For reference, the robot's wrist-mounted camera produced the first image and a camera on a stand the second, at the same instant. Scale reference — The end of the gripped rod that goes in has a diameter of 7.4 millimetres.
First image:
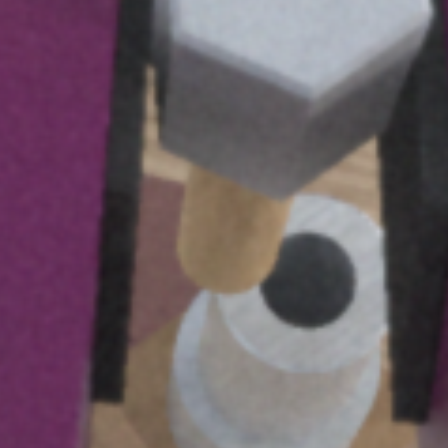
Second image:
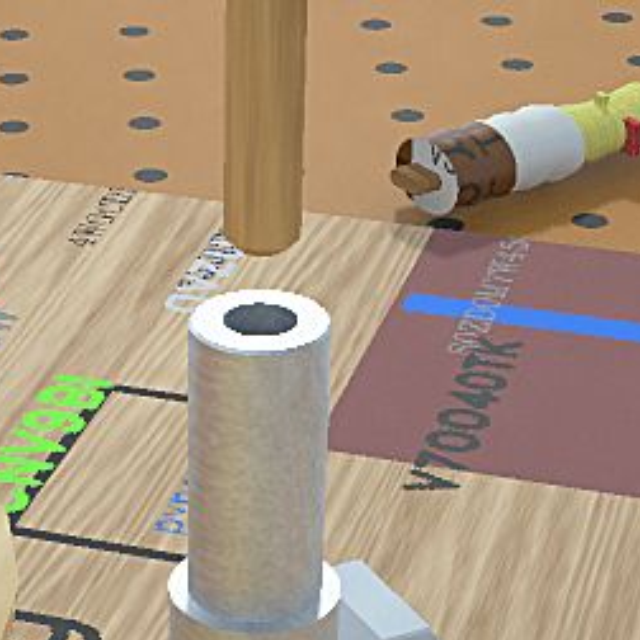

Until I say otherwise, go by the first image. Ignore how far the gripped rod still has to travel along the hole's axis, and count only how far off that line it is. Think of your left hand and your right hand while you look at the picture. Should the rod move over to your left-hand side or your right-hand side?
It should move over to the right-hand side.

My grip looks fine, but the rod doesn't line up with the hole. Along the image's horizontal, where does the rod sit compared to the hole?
To the left of it.
